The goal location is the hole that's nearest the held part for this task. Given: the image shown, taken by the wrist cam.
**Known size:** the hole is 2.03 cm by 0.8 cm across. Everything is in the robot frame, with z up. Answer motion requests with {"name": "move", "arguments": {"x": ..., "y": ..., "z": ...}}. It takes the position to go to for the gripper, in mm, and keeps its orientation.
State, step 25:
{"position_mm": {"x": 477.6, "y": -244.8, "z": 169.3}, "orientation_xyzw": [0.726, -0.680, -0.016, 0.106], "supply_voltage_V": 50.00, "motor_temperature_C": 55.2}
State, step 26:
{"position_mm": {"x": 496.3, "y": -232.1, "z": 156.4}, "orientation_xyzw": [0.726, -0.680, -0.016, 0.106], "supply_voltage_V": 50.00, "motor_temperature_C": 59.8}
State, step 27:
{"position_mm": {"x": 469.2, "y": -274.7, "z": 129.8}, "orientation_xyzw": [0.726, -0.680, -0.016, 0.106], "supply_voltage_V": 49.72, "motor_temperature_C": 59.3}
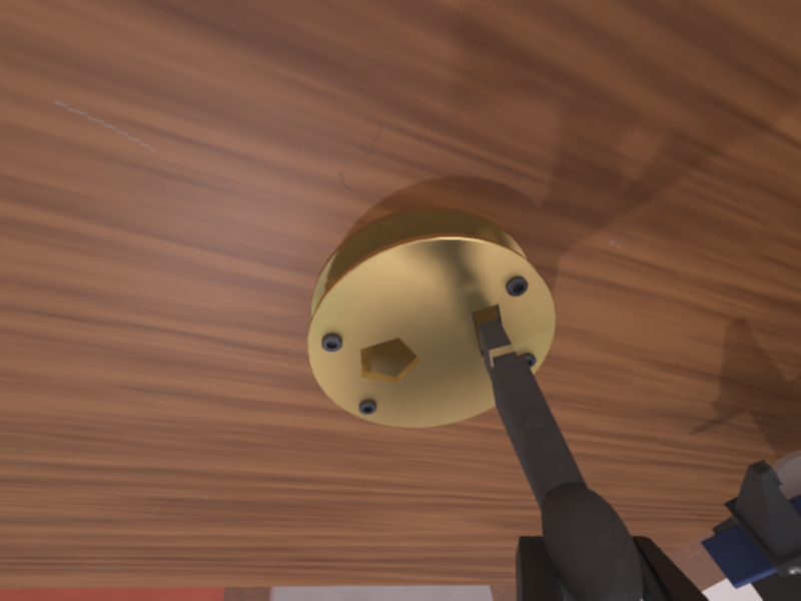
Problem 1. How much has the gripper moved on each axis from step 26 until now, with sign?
{"x": -27.1, "y": -42.6, "z": -26.6}

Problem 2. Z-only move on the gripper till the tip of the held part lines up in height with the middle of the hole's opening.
{"name": "move", "arguments": {"x": 469.2, "y": -274.7, "z": 127.7}}

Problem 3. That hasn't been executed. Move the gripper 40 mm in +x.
{"name": "move", "arguments": {"x": 509.2, "y": -274.7, "z": 129.8}}
